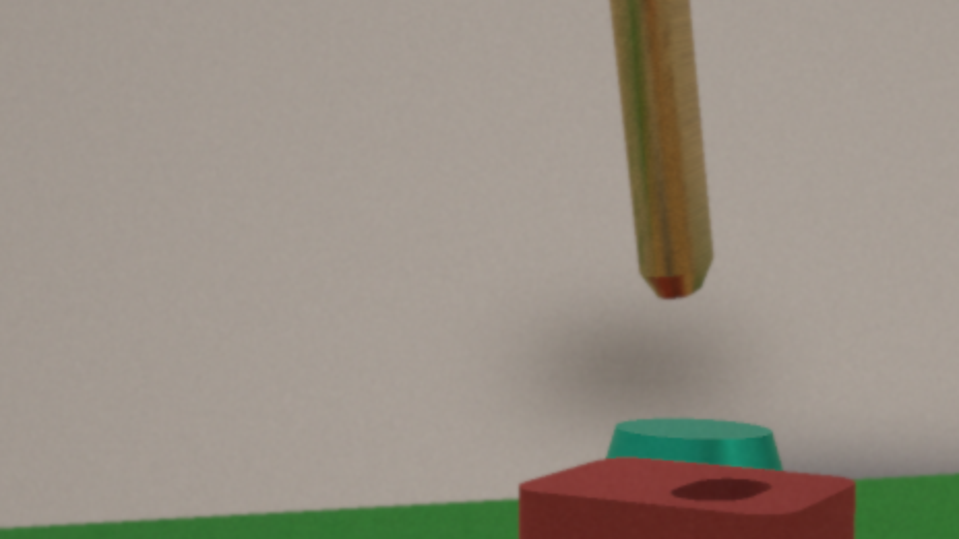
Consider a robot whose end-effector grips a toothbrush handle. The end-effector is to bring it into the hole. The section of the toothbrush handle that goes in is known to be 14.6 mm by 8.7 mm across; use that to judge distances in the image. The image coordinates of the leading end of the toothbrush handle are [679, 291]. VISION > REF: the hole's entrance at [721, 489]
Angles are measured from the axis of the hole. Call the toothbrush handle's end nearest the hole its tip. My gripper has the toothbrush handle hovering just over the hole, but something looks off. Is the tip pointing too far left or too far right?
Too far right.

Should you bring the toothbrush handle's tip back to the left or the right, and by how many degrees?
The left, 6°

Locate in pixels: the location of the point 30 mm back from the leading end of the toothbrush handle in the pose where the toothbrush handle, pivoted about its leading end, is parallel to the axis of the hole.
[680, 81]

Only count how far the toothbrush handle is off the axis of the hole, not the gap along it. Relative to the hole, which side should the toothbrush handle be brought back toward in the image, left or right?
Right

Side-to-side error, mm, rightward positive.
-7 mm

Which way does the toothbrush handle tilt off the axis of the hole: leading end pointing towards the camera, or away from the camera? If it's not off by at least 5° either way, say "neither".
Away

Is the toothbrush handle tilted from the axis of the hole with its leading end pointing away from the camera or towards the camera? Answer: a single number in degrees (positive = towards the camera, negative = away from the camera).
-11

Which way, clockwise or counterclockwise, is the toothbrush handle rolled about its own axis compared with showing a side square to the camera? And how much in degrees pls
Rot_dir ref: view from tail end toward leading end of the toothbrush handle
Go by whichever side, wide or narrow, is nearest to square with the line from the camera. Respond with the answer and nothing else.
Clockwise, 24°

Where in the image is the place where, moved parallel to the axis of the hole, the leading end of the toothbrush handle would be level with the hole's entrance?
[678, 494]

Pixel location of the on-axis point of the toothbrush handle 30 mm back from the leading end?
[658, 83]

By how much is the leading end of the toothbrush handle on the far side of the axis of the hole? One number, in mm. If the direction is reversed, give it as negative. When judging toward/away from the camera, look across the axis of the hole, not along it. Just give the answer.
-4

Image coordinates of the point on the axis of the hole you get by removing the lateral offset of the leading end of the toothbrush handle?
[723, 290]

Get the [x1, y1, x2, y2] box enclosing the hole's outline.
[670, 478, 772, 501]

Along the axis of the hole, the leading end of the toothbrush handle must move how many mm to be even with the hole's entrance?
30 mm

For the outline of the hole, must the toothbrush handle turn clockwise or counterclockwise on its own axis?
Clockwise

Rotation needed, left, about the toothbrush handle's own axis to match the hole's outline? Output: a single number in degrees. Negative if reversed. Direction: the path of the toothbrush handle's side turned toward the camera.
4

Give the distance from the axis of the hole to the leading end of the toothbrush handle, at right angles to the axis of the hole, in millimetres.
8 mm
